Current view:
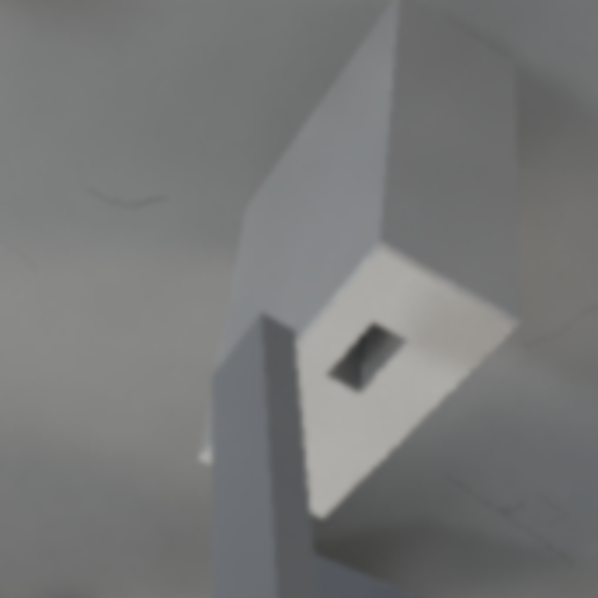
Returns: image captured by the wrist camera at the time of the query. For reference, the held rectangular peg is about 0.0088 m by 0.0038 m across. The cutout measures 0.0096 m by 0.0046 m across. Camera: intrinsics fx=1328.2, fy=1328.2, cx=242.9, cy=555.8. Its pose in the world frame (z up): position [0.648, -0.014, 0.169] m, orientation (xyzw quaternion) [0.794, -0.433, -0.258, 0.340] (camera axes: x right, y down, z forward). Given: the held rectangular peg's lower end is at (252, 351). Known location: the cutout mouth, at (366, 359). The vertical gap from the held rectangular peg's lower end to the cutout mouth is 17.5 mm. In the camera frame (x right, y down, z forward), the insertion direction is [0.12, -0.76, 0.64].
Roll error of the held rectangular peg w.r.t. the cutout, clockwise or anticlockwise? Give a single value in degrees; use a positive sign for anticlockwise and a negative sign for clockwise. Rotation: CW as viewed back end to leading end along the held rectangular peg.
-3

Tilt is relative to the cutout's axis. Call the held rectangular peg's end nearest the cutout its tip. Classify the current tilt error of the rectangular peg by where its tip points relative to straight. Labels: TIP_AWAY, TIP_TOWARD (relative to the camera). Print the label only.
TIP_AWAY

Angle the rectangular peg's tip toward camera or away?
toward

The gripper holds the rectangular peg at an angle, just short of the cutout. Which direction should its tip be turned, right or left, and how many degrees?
Right, 7 degrees

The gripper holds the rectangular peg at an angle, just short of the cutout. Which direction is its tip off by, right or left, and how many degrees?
Left, 7 degrees

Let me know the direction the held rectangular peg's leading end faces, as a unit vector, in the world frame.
[-0.18, 0.05, -0.98]

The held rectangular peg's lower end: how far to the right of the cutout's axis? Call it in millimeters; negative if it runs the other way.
-12

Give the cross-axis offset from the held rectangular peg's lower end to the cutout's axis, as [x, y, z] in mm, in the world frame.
[-7.9, -17.4, 0.0]

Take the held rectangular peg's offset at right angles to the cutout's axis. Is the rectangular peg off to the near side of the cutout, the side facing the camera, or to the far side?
near

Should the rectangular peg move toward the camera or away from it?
away

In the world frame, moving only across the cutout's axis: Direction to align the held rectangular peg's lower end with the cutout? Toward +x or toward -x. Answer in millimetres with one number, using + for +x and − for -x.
-8

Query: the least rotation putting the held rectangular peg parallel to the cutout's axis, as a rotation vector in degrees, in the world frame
[-3, -10, 0]

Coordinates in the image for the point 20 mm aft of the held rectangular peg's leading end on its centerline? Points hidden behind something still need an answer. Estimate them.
(258, 482)

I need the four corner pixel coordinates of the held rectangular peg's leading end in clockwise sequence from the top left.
(262, 315), (287, 328), (242, 385), (218, 372)

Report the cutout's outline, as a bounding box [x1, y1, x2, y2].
[326, 323, 407, 393]

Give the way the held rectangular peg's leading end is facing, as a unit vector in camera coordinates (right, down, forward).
[-0.02, -0.68, 0.73]

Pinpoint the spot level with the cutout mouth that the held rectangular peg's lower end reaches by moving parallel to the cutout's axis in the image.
(270, 240)

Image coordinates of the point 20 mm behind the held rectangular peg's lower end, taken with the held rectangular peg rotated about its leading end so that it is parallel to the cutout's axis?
(227, 502)
